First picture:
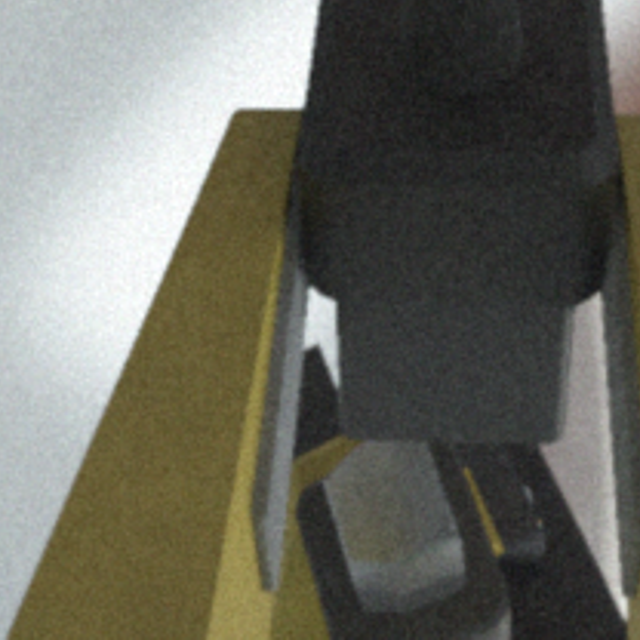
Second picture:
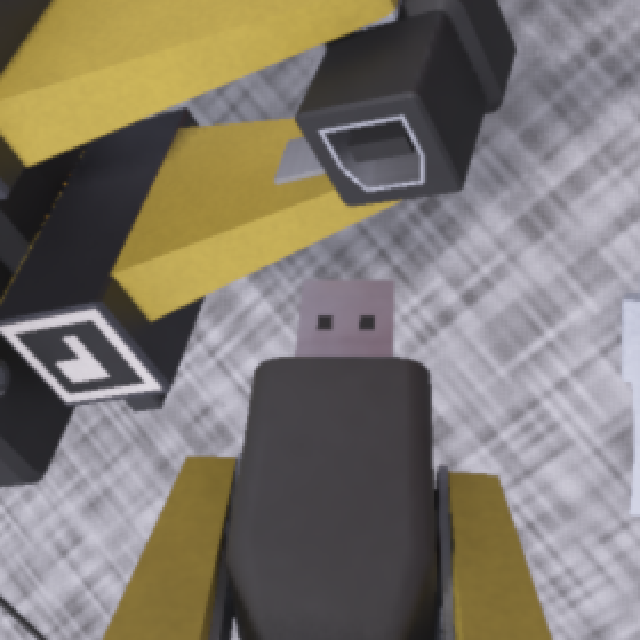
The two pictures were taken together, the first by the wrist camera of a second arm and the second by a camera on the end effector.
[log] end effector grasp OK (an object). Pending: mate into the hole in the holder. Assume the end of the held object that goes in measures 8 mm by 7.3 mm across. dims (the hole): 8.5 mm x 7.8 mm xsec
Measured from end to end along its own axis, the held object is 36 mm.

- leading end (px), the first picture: [387, 499]
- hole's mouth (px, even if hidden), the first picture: [454, 342]
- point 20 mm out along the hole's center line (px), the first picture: [450, 532]
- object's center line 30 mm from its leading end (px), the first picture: [414, 613]
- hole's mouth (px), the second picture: [378, 155]
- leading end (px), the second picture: [350, 308]
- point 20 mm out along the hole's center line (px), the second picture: [319, 311]
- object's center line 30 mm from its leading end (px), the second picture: [332, 609]
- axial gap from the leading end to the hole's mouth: 15.9 mm
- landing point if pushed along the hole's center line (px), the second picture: [392, 187]
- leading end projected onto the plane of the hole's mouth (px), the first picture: [384, 344]
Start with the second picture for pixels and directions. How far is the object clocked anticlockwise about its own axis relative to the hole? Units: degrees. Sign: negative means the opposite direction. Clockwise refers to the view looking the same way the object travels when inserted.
-22
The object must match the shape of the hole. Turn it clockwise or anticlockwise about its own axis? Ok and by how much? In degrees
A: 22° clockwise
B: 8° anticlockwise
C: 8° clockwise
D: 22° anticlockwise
D
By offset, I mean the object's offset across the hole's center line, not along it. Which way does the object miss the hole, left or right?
right
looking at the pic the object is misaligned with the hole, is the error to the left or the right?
to the right
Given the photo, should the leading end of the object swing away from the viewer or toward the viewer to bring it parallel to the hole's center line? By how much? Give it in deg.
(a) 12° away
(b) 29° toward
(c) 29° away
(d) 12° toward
d
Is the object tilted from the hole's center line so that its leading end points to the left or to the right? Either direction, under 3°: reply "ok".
left
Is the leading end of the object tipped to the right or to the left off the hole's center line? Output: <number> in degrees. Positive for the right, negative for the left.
-11
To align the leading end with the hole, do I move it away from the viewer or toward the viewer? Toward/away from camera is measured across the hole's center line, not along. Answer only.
toward
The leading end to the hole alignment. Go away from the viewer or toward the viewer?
toward
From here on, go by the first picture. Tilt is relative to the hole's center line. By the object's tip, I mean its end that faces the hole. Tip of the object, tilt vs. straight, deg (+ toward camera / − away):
16°
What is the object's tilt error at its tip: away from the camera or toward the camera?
The tip is off by 16° toward the camera.
